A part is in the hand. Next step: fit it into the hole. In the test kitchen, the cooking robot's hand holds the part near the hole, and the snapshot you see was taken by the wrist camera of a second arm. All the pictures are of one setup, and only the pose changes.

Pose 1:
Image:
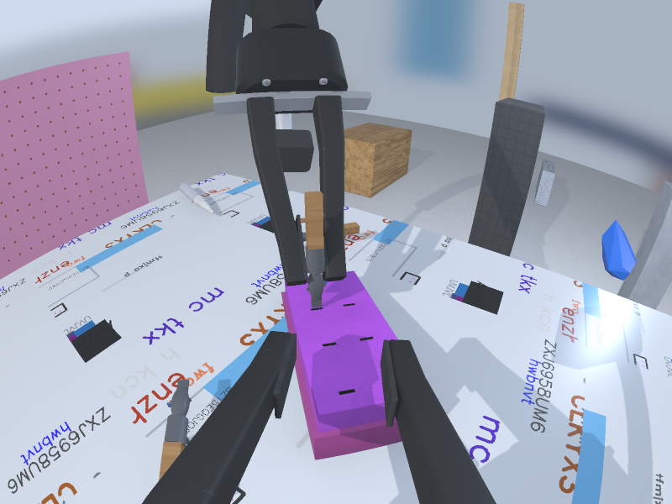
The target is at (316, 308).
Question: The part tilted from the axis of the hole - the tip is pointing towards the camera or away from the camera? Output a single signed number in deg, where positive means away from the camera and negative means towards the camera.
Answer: 0.0
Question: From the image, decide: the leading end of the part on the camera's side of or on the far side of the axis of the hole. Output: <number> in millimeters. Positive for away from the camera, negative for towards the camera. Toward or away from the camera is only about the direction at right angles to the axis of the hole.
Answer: 0.0

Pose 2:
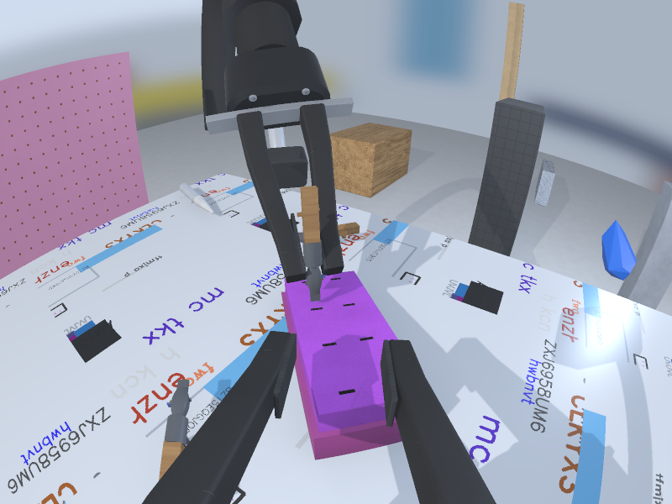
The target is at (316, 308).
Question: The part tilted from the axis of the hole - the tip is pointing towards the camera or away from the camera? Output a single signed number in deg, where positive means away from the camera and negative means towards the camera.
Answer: -1.5
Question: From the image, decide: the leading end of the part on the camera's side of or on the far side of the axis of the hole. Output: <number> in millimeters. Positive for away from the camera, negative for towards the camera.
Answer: 3.5

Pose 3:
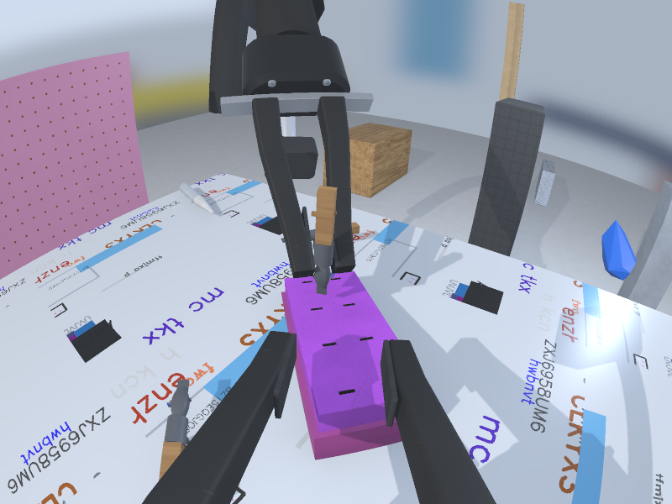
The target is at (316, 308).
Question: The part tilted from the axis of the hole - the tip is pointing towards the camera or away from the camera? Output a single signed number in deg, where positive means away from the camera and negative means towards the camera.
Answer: 13.8
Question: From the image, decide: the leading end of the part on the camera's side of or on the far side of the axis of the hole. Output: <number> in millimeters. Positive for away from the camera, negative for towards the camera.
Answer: 3.5

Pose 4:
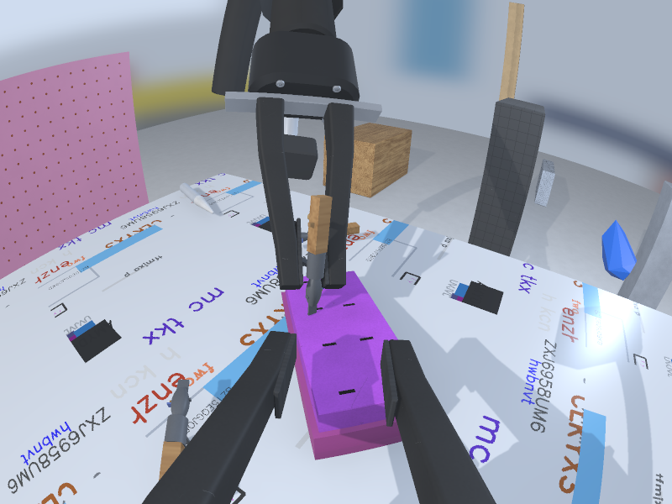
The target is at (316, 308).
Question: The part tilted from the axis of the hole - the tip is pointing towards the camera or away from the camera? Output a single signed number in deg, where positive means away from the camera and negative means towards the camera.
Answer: -4.0
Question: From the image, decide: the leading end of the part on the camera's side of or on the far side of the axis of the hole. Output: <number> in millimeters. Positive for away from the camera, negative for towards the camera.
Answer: -5.3

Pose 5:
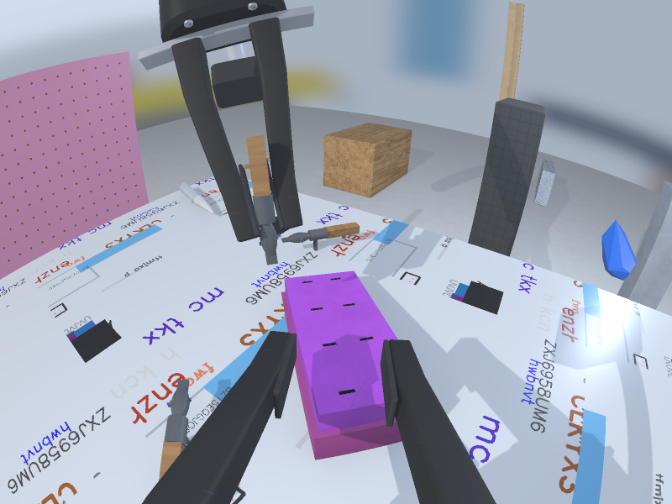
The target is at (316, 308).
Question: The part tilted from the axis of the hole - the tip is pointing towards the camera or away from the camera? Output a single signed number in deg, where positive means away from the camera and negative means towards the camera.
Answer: -2.5
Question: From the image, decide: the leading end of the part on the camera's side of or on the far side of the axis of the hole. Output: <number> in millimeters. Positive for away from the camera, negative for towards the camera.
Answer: -2.2

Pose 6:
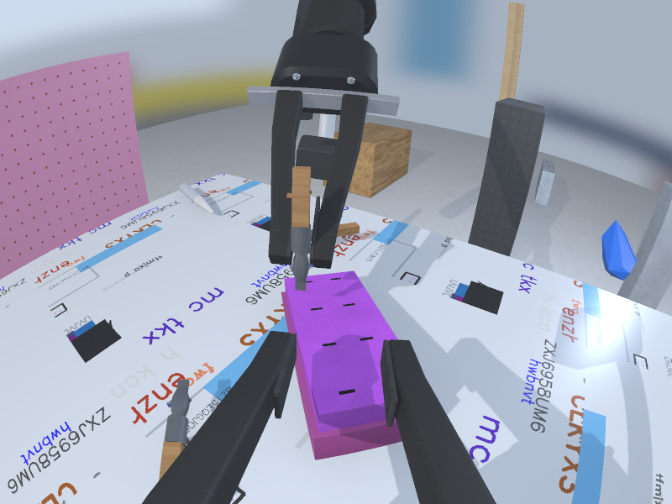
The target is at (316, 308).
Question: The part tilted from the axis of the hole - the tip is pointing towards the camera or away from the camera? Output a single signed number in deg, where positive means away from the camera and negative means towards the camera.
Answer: -0.5
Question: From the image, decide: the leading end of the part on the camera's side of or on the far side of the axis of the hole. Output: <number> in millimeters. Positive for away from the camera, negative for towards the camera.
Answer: -3.6

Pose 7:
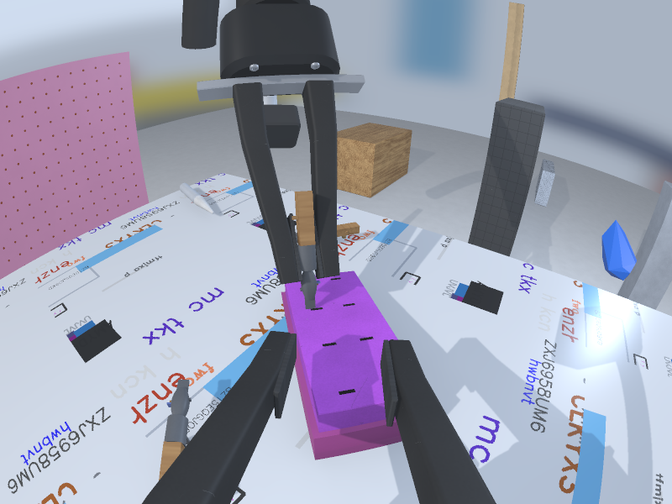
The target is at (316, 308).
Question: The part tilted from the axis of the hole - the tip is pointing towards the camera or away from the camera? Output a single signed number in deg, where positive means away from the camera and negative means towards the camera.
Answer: -12.6
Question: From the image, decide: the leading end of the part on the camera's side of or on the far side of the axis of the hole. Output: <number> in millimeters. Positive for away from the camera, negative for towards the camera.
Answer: -0.7

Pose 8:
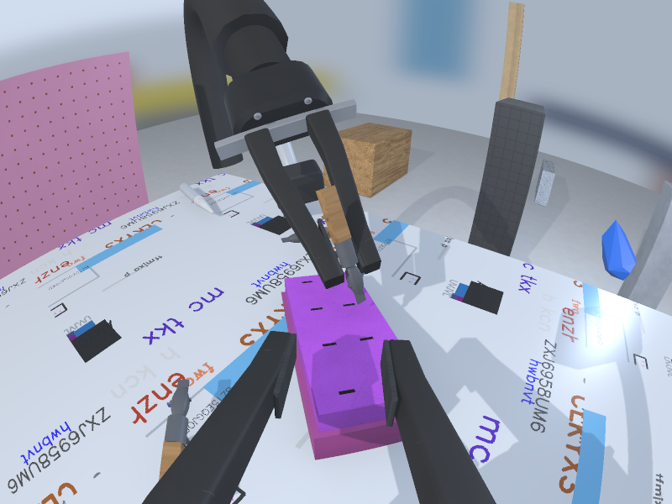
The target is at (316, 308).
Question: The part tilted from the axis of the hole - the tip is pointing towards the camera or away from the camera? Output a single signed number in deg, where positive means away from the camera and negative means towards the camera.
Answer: -9.2
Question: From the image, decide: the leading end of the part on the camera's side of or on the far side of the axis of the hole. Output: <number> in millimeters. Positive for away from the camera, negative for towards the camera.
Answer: -1.9
